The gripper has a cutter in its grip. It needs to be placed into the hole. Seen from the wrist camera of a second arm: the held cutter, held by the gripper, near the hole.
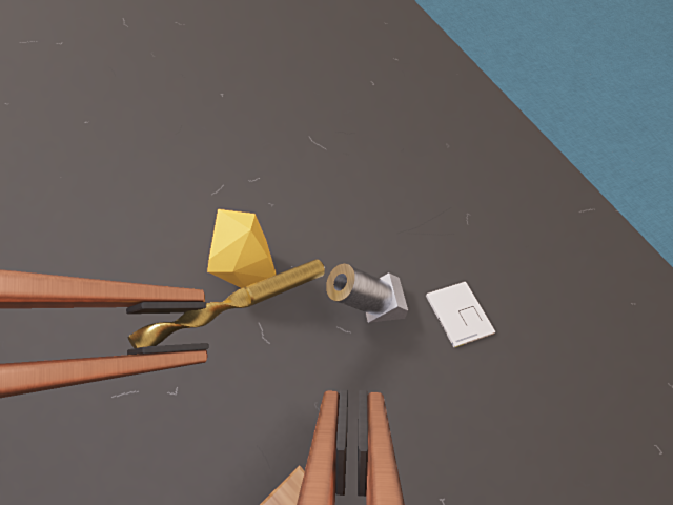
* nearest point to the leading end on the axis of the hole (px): [321, 274]
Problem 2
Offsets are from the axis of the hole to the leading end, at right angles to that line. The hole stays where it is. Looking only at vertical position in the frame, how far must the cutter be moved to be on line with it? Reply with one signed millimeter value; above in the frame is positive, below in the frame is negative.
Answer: -2.8 mm
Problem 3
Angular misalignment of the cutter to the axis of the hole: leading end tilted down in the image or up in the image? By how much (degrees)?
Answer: up, 36°
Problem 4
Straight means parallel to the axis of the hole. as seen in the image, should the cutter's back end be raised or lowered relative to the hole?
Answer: it should be raised.
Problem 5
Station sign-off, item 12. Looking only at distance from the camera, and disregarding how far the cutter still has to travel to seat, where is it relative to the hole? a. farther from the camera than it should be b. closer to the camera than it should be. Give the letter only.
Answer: a
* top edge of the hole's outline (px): [343, 273]
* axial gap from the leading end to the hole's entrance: 12.7 mm
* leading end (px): [319, 267]
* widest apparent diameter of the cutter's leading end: 14 px
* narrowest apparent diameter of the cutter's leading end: 8 px
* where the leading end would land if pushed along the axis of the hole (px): [338, 275]
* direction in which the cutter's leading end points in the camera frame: [0.75, -0.29, 0.60]
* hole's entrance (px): [340, 282]
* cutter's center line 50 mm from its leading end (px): [226, 305]
